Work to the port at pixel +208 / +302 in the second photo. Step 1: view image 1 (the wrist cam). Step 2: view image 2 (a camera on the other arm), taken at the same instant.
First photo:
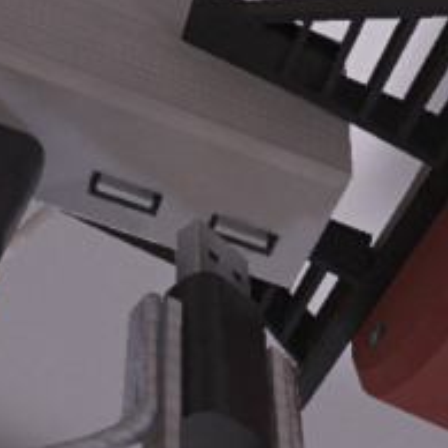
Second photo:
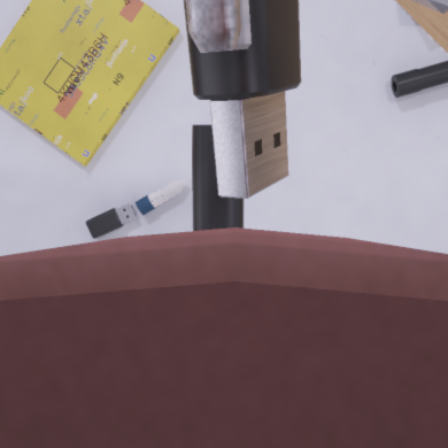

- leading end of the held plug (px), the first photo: [213, 246]
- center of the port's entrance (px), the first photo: [242, 234]
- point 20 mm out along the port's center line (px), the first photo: [233, 310]
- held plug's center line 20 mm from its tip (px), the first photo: [215, 349]
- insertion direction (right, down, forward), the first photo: [0.10, -0.74, 0.67]
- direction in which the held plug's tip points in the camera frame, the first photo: [-0.02, -0.82, 0.57]
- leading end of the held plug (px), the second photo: [255, 186]
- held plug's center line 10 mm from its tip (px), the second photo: [250, 109]
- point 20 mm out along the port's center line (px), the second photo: [206, 145]
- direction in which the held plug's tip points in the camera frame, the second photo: [0.08, 0.92, 0.38]
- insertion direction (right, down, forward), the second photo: [0.00, 0.97, 0.24]
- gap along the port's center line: 15 mm
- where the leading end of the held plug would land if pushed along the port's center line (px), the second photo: [254, 290]
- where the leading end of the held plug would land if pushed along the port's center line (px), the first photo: [221, 194]
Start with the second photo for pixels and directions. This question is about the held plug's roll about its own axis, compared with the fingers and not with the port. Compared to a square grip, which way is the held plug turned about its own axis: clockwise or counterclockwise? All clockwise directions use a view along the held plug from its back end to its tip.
clockwise
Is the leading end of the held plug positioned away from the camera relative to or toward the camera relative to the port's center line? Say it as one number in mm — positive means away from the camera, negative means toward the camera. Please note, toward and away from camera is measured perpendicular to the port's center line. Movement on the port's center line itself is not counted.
+6
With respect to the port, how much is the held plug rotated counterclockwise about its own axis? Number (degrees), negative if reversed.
-30.5
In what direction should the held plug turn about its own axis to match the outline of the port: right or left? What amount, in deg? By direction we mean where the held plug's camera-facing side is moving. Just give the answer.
30.5° right
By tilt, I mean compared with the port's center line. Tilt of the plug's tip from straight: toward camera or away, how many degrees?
Away, 8.5°
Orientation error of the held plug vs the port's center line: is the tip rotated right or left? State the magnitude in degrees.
4.9° right
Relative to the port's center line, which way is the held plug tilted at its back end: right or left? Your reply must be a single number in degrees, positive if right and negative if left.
-4.9
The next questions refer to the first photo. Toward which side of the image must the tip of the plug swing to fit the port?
Right
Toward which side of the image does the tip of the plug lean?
Left
